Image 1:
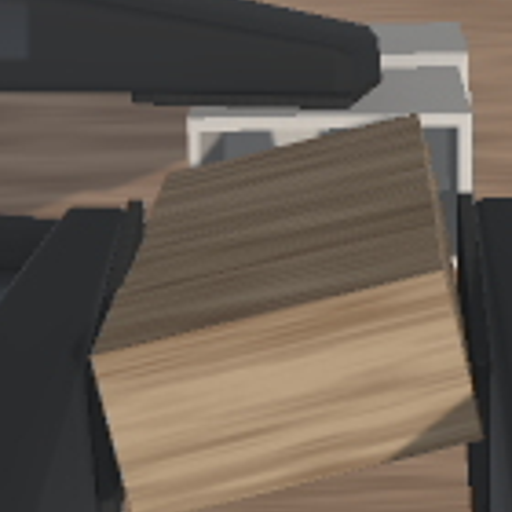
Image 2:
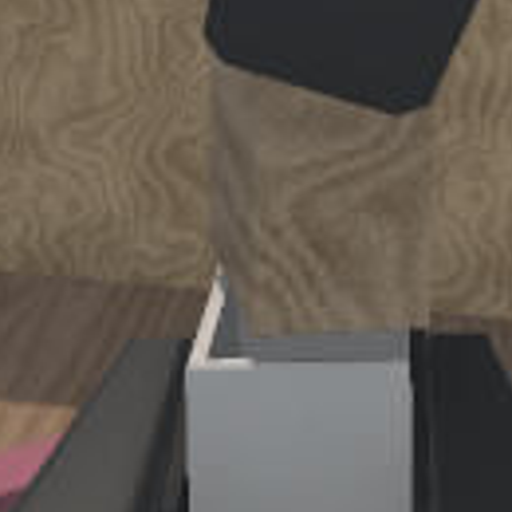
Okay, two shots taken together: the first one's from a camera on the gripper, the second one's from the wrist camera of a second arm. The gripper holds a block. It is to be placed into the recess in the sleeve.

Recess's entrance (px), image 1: (330, 194)
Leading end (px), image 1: (307, 203)
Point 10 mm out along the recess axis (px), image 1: (327, 217)
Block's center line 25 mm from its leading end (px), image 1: (300, 276)
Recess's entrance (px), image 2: (308, 300)
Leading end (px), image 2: (310, 280)
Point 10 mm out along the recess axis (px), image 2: (306, 192)
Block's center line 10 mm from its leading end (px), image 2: (312, 169)
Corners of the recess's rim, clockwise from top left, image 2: (237, 253), (392, 251), (392, 356), (205, 359)
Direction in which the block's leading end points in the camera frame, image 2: [-0.03, 0.99, 0.12]
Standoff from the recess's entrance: 2.6 mm
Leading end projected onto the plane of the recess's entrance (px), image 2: (310, 309)
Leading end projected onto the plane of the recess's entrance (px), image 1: (308, 197)
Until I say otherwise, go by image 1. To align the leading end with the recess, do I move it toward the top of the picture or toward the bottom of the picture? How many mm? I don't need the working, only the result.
0.4 mm up
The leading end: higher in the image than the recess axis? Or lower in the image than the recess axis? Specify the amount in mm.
0.4 mm lower
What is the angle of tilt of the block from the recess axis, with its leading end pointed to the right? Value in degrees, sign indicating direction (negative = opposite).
-0.7
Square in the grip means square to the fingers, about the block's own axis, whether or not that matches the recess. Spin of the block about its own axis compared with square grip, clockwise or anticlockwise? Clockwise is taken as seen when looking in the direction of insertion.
Anticlockwise
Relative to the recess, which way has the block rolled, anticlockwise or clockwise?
Anticlockwise
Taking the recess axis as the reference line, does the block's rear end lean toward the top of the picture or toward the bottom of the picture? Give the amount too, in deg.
2.1° down
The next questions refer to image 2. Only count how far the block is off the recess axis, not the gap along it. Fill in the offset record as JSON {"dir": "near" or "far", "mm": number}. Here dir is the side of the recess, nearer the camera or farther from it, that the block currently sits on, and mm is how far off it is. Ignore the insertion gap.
{"dir": "near", "mm": 2.5}
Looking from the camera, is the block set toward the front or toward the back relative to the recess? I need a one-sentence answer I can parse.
It is set toward the front.
